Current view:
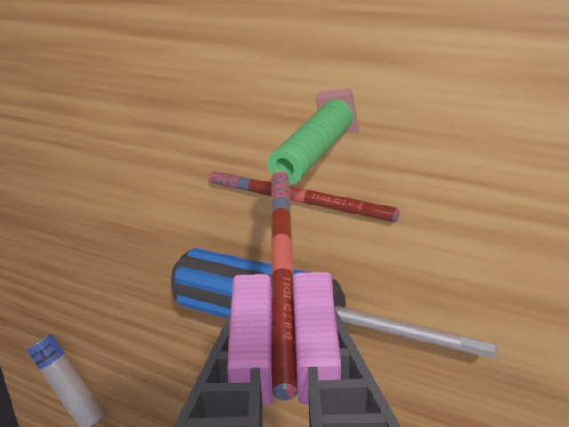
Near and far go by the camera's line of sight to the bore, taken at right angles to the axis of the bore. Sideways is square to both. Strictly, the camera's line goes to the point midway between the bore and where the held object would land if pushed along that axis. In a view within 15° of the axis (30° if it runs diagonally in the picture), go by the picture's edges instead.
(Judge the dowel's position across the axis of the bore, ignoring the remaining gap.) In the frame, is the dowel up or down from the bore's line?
It's down from the line in the frame.
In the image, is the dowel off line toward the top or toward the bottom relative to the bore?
Toward the bottom
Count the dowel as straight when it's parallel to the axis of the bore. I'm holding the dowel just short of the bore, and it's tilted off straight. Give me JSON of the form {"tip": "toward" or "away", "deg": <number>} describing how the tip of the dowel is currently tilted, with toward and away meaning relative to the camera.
{"tip": "away", "deg": 16}
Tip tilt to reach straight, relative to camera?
16° toward the camera.
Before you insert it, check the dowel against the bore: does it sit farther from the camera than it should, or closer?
Farther
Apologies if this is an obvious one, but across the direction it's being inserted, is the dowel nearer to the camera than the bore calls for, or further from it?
further
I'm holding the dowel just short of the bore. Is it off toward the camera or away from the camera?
It's off away from the camera.
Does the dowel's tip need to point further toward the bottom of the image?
Yes
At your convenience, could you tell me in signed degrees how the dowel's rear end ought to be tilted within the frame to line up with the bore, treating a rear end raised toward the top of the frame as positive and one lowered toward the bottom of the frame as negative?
+24°
